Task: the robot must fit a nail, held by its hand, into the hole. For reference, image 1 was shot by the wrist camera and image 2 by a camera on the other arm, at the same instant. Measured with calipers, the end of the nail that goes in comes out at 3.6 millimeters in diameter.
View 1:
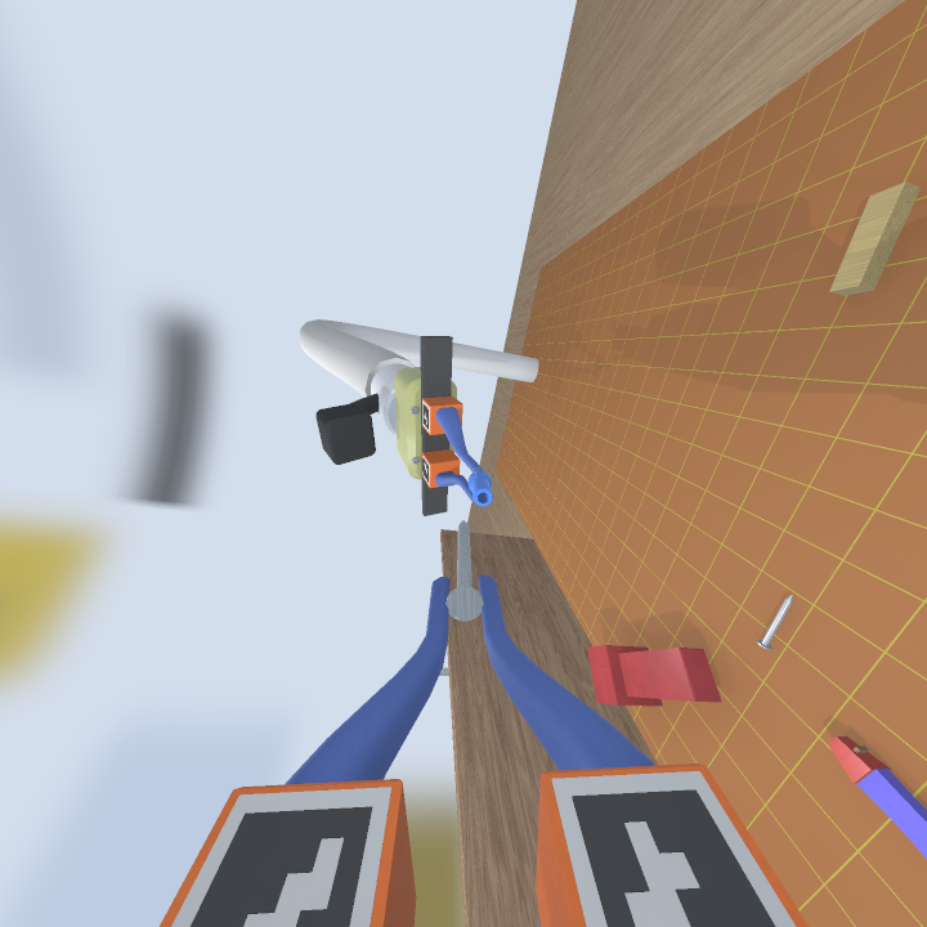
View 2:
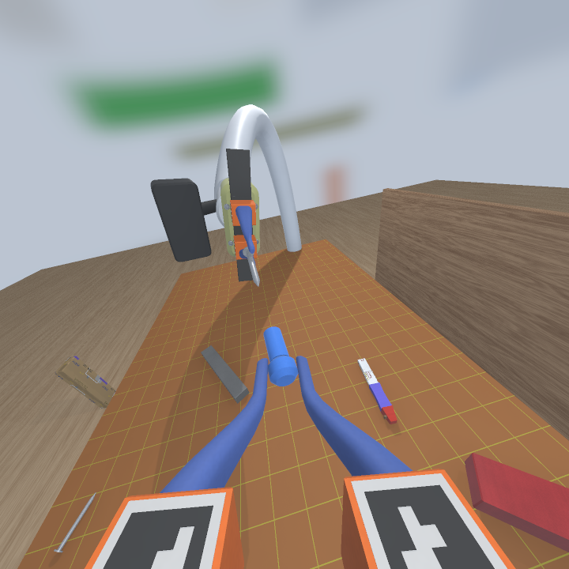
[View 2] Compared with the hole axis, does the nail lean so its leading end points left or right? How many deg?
0 degrees
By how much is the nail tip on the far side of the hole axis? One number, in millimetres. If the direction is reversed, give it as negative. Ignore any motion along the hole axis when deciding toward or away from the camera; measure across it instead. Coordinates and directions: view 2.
-9.1
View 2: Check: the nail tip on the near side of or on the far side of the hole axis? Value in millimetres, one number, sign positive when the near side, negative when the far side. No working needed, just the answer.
9.1
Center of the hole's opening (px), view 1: [483, 497]
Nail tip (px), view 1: [463, 520]
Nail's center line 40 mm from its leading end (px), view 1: [464, 597]
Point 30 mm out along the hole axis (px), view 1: [490, 530]
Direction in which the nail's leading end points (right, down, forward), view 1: [-0.01, -0.26, 0.97]
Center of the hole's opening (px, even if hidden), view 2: [272, 332]
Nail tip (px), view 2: [258, 286]
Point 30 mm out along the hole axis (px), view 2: [261, 294]
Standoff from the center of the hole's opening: 25.8 mm
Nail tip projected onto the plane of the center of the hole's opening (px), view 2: [267, 319]
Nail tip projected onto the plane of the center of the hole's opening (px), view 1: [462, 494]
